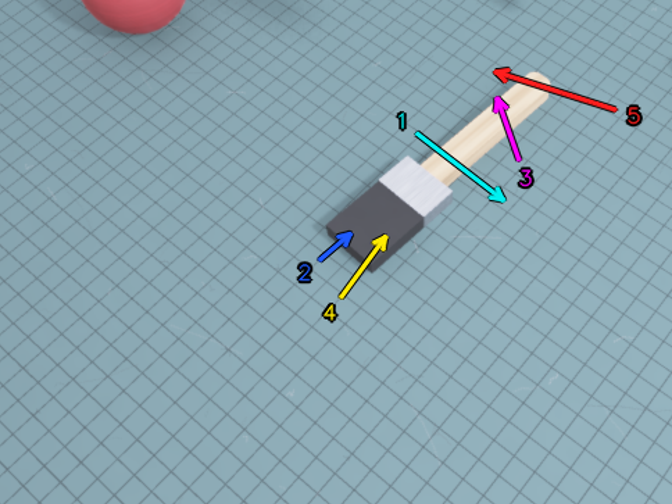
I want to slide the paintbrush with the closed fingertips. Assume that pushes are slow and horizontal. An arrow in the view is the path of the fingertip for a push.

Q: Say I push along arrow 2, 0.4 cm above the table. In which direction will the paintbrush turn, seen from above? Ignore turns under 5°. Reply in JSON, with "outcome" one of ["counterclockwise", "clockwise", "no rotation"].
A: {"outcome": "no rotation"}
